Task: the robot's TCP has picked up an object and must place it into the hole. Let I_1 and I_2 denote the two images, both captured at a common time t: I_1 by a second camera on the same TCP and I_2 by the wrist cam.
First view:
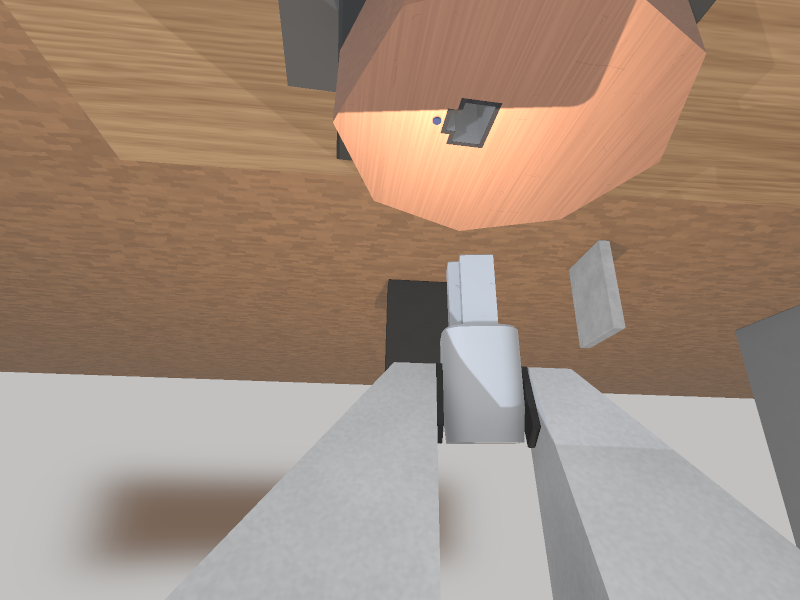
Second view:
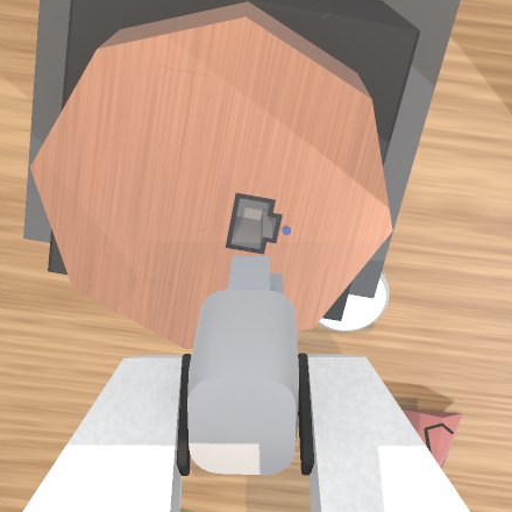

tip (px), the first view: (473, 265)
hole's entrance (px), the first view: (472, 124)
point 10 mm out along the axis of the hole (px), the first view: (474, 159)
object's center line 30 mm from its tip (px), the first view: (481, 410)
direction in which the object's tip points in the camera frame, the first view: [0.00, -0.94, 0.33]
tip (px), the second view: (251, 285)
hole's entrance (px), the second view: (250, 224)
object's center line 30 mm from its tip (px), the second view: (243, 396)
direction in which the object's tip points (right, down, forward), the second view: [0.04, -0.30, 0.95]
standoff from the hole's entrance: 34 mm
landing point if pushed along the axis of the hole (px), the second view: (253, 203)
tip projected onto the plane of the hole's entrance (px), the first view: (466, 140)

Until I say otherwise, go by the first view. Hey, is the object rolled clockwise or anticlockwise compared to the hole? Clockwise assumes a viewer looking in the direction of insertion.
anticlockwise

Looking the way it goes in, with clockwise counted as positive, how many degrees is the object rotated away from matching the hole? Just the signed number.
-10

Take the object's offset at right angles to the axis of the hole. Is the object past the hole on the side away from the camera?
Yes

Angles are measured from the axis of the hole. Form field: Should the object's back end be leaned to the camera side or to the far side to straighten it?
The back end should be leaned 3° to the camera side.

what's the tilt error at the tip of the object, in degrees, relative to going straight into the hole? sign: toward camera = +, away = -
+3°

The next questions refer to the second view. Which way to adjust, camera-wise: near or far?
Far.

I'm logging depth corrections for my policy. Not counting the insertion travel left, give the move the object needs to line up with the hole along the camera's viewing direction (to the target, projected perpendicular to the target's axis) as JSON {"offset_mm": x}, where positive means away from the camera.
{"offset_mm": 5}
